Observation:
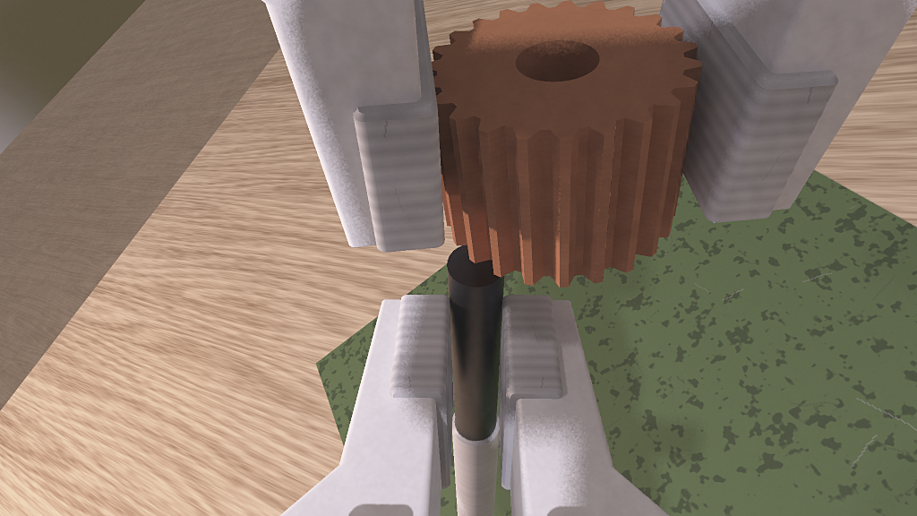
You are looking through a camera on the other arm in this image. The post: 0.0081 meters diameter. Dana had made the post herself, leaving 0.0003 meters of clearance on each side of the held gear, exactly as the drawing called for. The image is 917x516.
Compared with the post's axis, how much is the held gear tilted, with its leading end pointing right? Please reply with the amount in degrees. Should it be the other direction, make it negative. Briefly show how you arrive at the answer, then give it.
Leading end at (557, 203)
10 mm back along its center line: (557, 137)
If it were straight, that would be at (565, 140)
The difference has a component of 8.6 px left
At about 8.78 px/mm, that's 8.6 / 8.78 = 1.0 mm
Its rear end leans asin(1.0 / 10) = 6° that way, so its leading end points right
Final answer: 6
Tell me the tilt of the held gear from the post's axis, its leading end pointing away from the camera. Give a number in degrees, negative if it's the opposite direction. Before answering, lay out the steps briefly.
If it were straight, the held gear would be seen about 46° from end-on
It's seen about 49° from end-on
Its rear end leans 49 - 46 = 3° away from the camera, so its leading end points towards the camera
Final answer: -3
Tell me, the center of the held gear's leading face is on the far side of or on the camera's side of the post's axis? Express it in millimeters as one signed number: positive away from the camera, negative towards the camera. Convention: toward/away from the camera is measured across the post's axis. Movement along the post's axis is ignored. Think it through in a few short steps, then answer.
Leading end at (557, 203), post at (476, 264)
Gap along the axis ≈ 10.4 mm
Pushed straight on, it lands at (549, 257)
Its miss has a component of 12.4 px away from the camera
Scale that way ≈ 5.46 px/mm
Offset = 12.4 / 5.46 = 2.3 mm
Final answer: 2.3
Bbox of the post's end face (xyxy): [447, 242, 504, 286]
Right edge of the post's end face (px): (505, 266)
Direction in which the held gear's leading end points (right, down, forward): [0.11, 0.70, 0.71]
